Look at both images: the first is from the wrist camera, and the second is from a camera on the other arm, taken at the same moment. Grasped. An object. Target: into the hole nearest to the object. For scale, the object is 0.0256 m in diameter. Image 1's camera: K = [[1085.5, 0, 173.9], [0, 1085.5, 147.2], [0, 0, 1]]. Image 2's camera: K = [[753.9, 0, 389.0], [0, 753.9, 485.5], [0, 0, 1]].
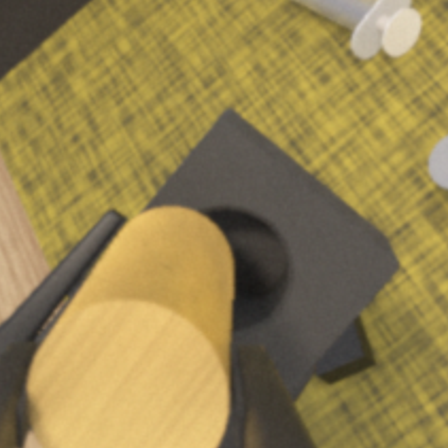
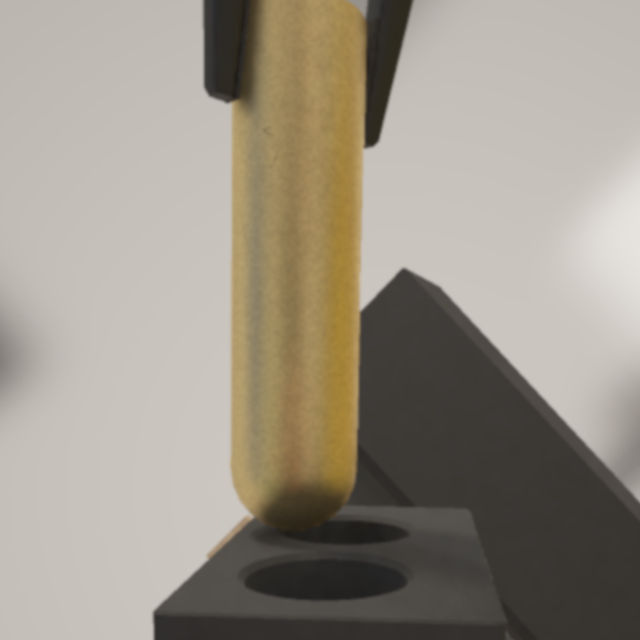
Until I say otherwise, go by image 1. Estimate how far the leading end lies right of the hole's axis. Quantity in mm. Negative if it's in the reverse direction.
-11.2
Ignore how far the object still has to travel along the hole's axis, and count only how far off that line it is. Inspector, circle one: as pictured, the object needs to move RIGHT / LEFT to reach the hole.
Right
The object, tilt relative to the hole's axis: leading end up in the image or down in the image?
down
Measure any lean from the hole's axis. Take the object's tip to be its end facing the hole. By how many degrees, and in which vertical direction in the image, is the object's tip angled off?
2° down
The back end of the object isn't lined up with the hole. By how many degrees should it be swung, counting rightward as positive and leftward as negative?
-2°
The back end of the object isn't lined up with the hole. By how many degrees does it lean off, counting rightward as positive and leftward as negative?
+2°
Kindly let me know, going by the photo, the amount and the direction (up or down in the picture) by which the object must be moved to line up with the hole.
Down, 3.2 mm
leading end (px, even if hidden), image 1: (174,257)
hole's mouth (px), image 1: (226,272)
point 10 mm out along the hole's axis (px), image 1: (223,282)
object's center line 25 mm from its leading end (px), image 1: (166,280)
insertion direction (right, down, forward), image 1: [0.10, -0.11, 0.99]
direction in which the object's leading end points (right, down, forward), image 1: [0.06, -0.08, 0.99]
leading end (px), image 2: (293,528)
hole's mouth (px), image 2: (346,528)
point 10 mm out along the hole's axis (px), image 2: (347,481)
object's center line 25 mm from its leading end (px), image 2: (294,407)
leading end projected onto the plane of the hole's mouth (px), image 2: (293,531)
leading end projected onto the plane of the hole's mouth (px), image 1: (174,256)
